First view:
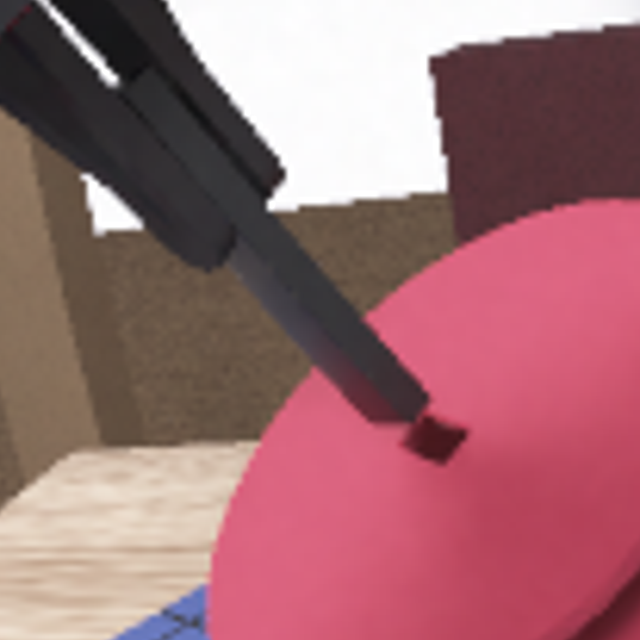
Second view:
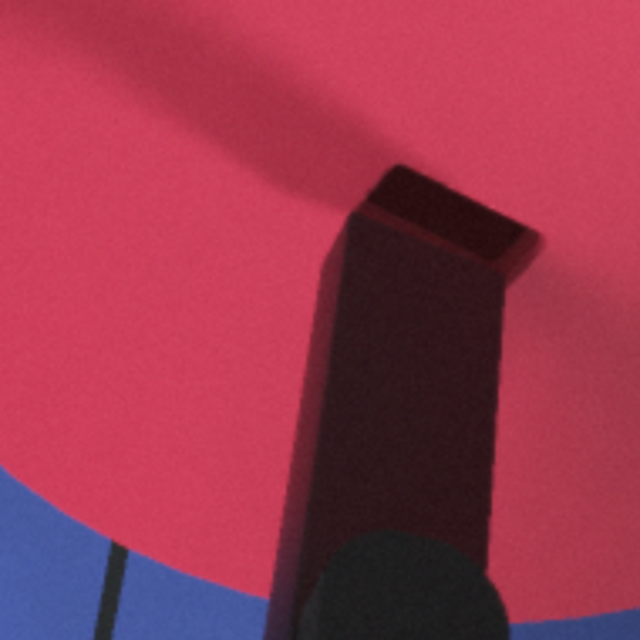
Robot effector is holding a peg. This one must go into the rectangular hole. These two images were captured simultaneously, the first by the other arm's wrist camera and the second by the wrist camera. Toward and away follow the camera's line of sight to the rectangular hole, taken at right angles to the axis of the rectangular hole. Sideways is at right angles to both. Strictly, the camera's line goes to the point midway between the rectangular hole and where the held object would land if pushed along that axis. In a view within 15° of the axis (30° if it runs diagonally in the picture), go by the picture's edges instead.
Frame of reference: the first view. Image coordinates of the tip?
(401, 412)
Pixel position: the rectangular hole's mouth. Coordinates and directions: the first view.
(433, 437)
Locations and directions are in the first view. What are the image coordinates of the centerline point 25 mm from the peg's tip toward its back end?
(274, 269)
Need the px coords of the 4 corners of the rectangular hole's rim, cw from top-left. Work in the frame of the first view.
(424, 411), (470, 430), (443, 464), (398, 444)
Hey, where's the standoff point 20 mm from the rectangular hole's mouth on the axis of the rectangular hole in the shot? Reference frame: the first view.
(335, 334)
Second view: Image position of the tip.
(414, 268)
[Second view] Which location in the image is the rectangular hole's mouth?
(447, 231)
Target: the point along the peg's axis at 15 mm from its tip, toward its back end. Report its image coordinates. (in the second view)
(396, 426)
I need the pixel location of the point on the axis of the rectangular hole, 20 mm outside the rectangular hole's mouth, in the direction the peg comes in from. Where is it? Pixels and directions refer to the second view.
(450, 466)
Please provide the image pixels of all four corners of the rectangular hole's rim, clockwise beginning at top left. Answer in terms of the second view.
(396, 166), (544, 240), (495, 292), (349, 222)
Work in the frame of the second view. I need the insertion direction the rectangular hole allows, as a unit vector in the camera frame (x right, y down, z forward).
[0.01, -0.82, 0.57]
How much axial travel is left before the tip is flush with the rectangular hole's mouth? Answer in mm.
4.6 mm
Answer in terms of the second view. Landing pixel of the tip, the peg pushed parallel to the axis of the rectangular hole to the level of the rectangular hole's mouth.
(414, 217)
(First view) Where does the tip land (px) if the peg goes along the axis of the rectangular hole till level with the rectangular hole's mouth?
(423, 434)
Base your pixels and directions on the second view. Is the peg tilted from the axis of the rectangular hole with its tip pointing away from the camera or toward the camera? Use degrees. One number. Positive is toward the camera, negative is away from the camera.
-6.6
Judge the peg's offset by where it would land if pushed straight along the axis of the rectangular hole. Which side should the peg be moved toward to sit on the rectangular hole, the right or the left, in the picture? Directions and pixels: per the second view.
right
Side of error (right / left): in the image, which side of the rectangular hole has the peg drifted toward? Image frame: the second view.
Left
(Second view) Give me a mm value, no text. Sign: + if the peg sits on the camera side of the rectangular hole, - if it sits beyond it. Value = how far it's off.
1.2
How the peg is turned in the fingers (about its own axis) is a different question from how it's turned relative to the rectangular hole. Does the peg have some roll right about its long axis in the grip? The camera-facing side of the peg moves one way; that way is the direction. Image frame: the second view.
yes
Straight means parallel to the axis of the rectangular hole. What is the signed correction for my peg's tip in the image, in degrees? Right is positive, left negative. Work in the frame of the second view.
-3.7°
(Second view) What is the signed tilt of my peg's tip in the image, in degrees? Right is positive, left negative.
3.7°
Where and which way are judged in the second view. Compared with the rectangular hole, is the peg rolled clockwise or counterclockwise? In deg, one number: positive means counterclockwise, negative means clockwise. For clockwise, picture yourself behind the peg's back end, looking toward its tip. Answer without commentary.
8.4
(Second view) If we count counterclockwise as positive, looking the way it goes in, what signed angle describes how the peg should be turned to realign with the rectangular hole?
-8.4°
